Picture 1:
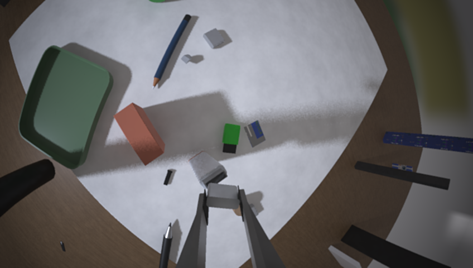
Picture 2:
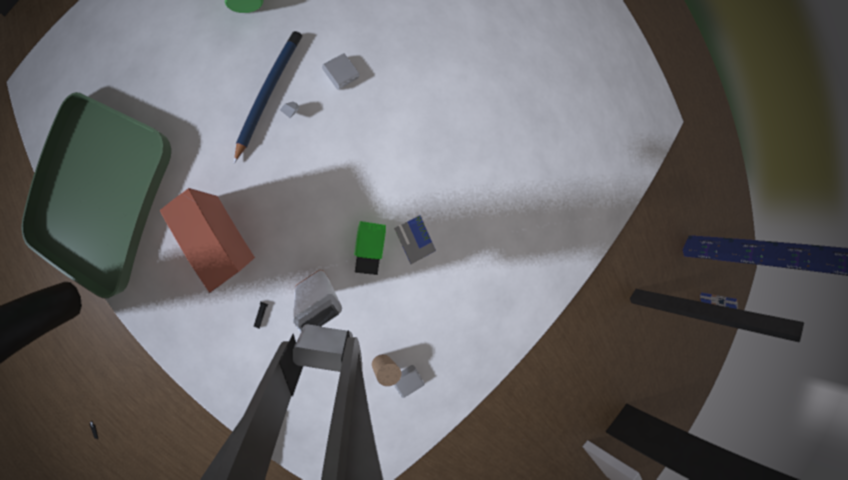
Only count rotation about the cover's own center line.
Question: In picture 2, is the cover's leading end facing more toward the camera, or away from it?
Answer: Away
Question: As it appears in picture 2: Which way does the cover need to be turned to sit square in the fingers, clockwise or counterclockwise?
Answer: Counterclockwise
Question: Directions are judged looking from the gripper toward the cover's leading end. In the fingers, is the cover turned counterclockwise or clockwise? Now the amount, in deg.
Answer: 14 degrees clockwise
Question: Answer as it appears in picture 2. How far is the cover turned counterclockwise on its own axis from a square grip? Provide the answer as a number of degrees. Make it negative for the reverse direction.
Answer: -14
